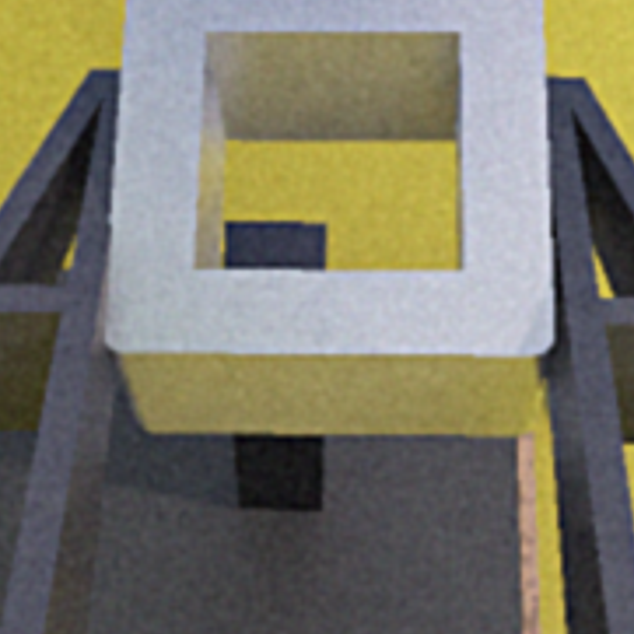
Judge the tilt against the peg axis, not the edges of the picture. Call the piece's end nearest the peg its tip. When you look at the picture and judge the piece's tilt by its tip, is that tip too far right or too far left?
The tip is too far right.
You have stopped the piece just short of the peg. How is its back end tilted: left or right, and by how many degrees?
Left, 2°
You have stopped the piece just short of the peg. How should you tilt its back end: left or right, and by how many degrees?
Right, 2°
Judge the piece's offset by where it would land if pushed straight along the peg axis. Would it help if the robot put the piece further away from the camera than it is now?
Yes
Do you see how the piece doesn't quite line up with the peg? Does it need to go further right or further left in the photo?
It needs to go further left.
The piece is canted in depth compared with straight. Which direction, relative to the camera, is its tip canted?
Away from the camera
